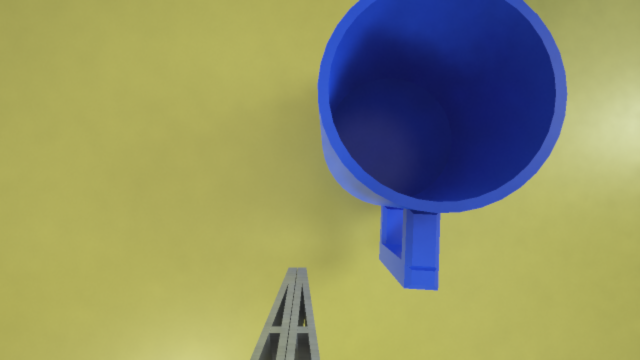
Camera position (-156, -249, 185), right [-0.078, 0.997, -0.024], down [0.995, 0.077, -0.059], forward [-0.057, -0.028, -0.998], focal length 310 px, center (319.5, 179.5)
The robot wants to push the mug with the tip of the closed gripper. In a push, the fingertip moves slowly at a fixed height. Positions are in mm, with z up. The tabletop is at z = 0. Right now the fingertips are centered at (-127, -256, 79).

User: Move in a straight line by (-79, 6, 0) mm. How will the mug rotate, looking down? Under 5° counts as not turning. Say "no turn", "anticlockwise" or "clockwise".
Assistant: clockwise

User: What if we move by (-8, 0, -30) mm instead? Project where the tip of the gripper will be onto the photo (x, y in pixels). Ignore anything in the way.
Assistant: (306, 246)

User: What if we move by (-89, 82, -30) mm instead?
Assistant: (506, 77)

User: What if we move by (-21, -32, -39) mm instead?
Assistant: (242, 210)

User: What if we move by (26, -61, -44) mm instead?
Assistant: (174, 302)

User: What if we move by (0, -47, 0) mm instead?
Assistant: (161, 272)

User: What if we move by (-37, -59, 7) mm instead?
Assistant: (125, 160)

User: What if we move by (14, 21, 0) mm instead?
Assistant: (358, 333)
